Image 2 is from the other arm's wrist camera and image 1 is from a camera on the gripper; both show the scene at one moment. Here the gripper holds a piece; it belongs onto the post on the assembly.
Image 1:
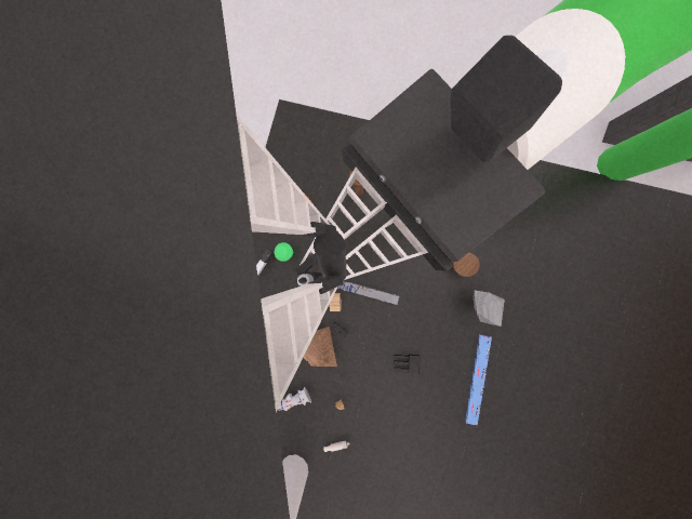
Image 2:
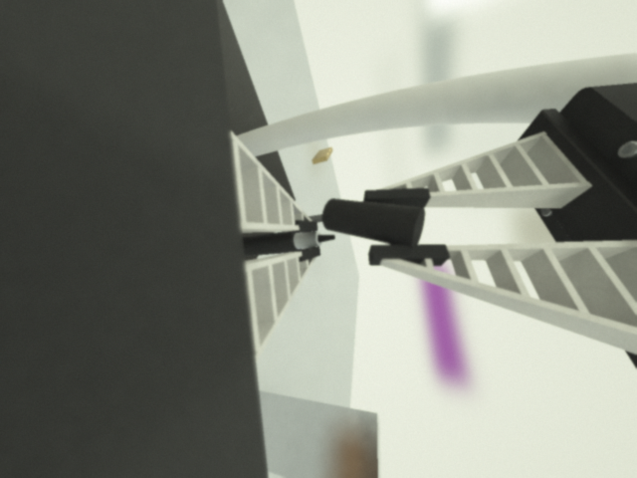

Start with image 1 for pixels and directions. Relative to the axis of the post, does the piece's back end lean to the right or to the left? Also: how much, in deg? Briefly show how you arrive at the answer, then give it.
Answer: Leading end at (335, 273)
30 mm back along its center line: (330, 250)
If it were straight, that would be at (331, 272)
The difference has a component of 1.7 px to the left
At about 2.09 px/mm, that's 1.7 / 2.09 = 0.8 mm
Its back end leans asin(0.8 / 30) = 2° that way, so its leading end points to the right
Answer: 2 degrees left

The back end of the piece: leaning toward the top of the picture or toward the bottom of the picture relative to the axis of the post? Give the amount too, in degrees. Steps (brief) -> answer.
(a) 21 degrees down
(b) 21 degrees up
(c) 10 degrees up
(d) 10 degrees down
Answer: Leading end at (335, 273)
30 mm back along its center line: (330, 250)
If it were straight, that would be at (331, 272)
The difference has a component of 22.2 px toward the top of the picture
At about 2.09 px/mm, that's 22.2 / 2.09 = 10.6 mm
Its back end leans asin(10.6 / 30) = 21° that way, so its leading end points toward the bottom of the picture
Answer: b

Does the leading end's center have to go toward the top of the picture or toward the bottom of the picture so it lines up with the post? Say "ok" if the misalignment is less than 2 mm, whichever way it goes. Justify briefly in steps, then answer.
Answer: Leading end at (335, 273), post at (300, 280)
Gap along the axis ≈ 7.0 mm
Pushed straight on, it lands at (335, 273)
Its miss has a component of 7.6 px toward the top of the picture
Scale that way ≈ 1.57 px/mm
Offset = 7.6 / 1.57 = 4.8 mm
Answer: Down

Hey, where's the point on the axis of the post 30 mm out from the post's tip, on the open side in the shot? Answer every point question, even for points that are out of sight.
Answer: (288, 282)

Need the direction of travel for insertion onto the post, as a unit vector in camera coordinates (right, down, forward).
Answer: [0.05, 0.07, 1.00]

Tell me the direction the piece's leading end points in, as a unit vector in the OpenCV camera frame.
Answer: [0.07, 0.42, 0.91]

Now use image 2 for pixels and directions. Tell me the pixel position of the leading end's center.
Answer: (331, 214)

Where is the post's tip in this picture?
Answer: (334, 237)

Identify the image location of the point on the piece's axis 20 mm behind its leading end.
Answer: (373, 221)

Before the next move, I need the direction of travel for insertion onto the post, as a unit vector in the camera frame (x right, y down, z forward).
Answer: [-0.89, 0.09, 0.45]

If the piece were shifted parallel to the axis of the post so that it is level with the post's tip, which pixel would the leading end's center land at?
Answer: (316, 216)
